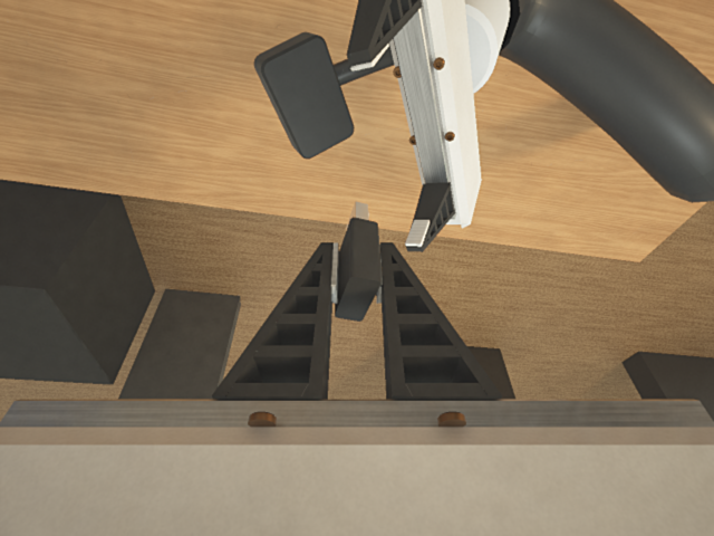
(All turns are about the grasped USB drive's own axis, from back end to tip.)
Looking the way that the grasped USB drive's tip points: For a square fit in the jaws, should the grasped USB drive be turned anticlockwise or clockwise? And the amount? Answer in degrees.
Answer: 16 deg anticlockwise
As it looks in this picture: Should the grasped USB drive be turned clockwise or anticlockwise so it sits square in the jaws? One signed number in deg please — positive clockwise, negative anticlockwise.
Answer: -16
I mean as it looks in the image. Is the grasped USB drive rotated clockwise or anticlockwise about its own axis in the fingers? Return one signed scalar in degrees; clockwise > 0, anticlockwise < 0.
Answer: 16
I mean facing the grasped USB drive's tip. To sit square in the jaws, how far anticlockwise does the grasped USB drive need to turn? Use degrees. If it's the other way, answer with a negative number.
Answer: -16
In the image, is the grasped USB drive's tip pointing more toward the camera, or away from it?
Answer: away
